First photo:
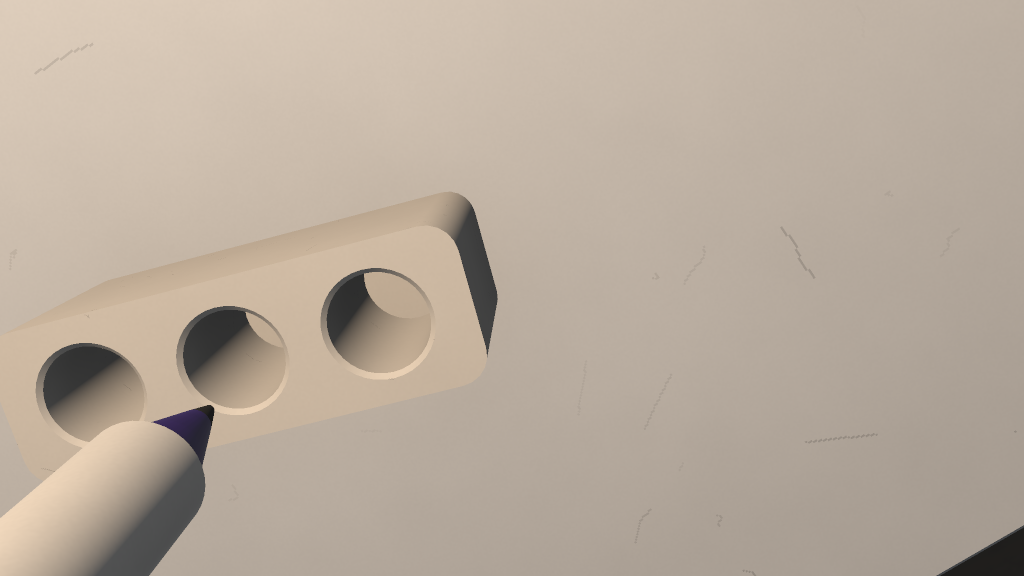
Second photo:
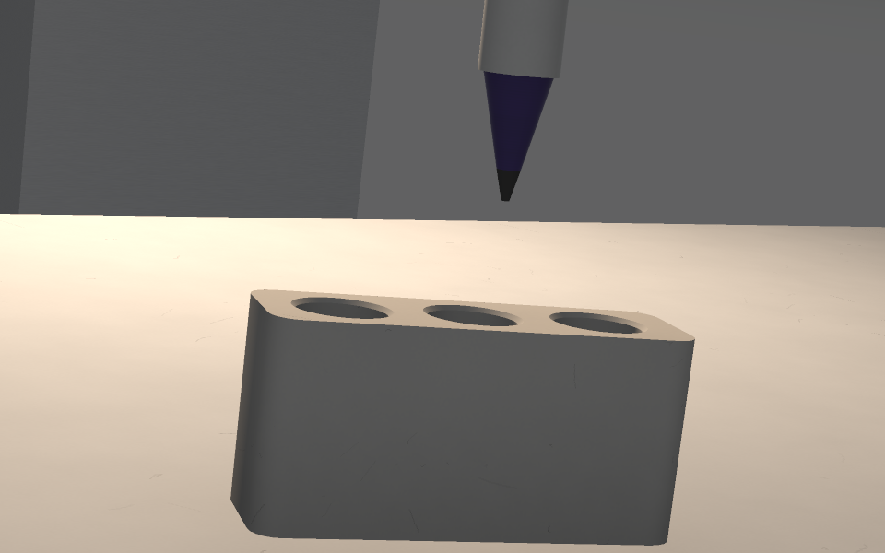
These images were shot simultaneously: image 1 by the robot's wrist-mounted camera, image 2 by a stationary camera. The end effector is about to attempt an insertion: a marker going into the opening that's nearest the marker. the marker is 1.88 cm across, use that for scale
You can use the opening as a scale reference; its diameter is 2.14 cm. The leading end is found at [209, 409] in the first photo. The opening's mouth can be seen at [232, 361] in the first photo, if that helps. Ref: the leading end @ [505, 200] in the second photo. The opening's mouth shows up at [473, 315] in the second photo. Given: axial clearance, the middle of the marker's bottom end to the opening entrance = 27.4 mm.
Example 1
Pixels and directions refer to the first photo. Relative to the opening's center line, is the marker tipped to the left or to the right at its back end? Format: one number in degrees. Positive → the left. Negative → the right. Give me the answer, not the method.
1
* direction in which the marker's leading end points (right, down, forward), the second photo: [-0.10, 0.98, 0.17]
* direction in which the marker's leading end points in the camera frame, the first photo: [0.04, -0.24, 0.97]
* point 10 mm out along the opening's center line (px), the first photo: [217, 376]
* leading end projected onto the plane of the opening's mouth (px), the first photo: [253, 363]
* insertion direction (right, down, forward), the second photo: [-0.11, 0.98, 0.16]
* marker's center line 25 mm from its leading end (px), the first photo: [154, 467]
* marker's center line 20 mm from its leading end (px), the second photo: [514, 113]
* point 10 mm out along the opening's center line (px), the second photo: [478, 273]
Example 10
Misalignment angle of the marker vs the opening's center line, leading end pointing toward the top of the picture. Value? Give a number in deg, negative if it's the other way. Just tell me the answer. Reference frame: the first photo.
0
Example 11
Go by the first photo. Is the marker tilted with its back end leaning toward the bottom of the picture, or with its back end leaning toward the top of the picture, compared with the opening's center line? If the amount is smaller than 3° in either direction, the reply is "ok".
ok
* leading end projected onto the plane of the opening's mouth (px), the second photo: [491, 317]
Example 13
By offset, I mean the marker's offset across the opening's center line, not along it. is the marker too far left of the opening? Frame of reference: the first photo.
no
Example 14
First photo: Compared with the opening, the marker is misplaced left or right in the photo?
Right
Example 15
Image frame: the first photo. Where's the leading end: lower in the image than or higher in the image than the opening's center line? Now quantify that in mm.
0.4 mm lower
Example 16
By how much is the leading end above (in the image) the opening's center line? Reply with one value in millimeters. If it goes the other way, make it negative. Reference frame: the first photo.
-0.4
